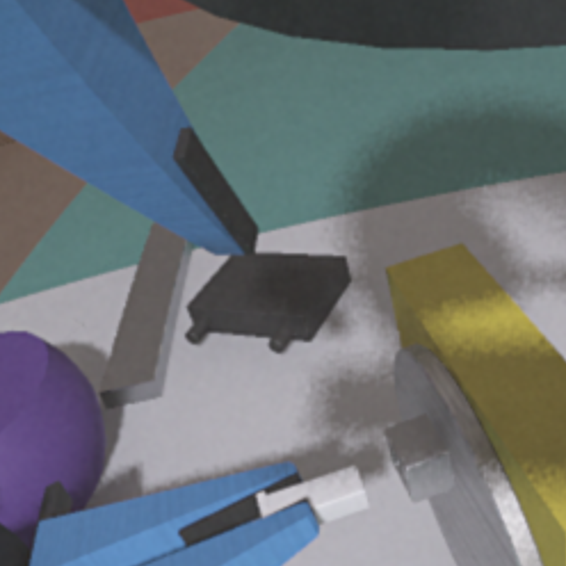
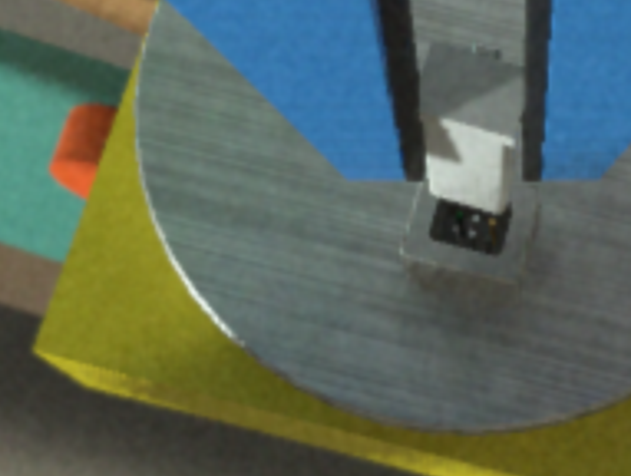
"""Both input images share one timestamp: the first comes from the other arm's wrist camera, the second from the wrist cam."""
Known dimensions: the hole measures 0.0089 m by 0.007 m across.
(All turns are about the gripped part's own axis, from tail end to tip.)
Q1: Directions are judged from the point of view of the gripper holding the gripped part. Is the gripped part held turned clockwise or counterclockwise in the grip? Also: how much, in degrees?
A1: 17° clockwise

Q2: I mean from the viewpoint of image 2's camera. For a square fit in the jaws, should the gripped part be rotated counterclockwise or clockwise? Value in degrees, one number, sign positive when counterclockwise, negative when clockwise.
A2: 17

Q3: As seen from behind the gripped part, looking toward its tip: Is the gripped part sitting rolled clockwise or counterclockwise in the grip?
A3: Clockwise

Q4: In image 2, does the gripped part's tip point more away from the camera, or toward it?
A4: Away

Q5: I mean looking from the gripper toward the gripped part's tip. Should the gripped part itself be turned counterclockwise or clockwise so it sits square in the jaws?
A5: Counterclockwise
